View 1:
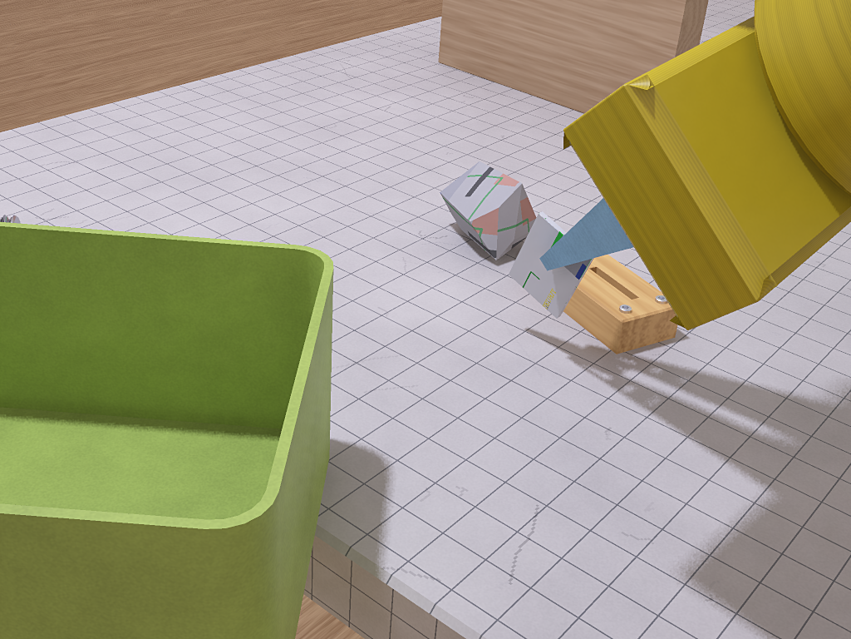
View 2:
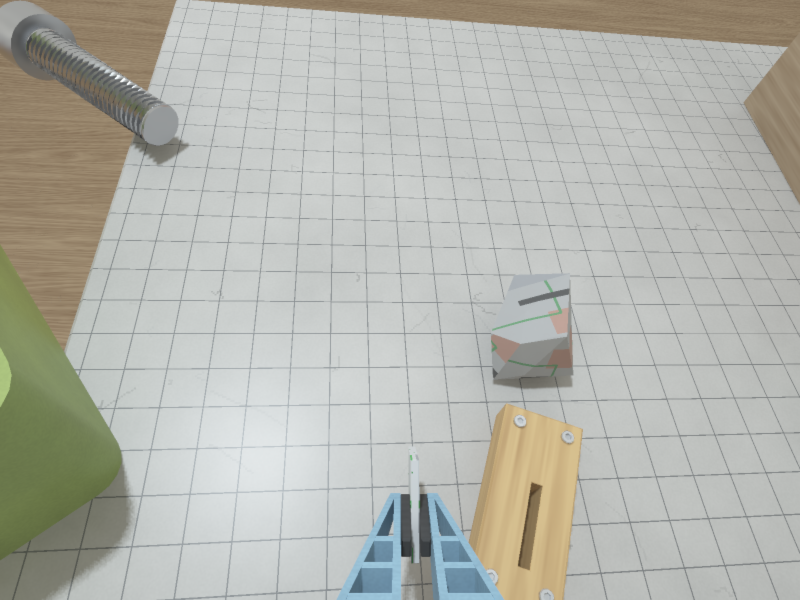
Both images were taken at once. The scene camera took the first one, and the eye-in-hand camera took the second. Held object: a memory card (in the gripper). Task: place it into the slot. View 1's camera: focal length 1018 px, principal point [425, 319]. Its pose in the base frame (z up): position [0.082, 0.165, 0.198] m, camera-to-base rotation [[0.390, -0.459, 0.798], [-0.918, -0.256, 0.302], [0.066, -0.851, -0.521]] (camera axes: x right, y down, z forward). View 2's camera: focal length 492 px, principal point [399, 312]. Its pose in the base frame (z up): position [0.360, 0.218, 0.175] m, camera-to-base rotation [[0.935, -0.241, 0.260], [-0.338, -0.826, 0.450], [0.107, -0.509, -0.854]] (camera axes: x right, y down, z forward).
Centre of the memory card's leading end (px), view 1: [534, 295]
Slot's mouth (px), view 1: [613, 282]
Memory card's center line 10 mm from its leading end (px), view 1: [543, 277]
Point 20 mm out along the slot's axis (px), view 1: [622, 234]
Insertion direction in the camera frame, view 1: [-0.07, 0.85, 0.52]
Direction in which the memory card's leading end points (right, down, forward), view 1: [-0.26, 0.61, 0.75]
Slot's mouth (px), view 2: [530, 524]
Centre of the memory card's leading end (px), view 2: [411, 486]
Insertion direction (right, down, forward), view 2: [-0.11, 0.51, 0.85]
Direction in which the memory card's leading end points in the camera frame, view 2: [0.00, 0.17, 0.99]
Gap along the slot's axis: 4.5 mm
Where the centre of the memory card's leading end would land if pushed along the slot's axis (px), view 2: [410, 489]
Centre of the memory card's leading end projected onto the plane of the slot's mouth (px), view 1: [532, 306]
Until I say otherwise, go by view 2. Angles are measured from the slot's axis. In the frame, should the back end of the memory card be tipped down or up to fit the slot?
up
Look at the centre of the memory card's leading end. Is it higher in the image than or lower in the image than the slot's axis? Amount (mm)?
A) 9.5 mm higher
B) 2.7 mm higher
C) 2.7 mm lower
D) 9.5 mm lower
A
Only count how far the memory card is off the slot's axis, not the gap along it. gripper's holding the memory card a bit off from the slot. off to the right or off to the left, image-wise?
to the left
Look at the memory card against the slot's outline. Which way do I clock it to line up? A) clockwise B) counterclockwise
A
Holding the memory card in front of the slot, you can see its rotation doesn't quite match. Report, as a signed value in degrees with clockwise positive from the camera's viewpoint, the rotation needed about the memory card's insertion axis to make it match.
+19 degrees
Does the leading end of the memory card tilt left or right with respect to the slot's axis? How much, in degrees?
Right, 6 degrees
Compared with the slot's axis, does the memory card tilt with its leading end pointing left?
No
